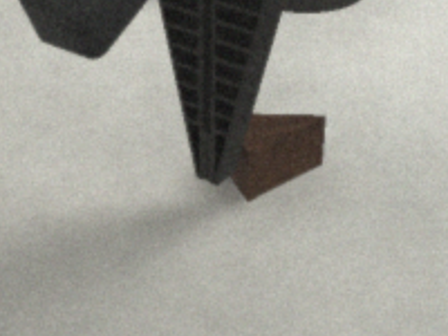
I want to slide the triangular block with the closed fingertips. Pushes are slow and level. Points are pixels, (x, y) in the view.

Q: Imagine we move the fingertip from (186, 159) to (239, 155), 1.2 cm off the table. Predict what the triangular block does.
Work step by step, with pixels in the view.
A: In the view, it goes mostly right.
The center of mass is at (264, 151).
The push's line passes through the center of mass.
Pushing right, through the center of mass, slides it with almost no turn.
Answer: It slides along with almost no turn.
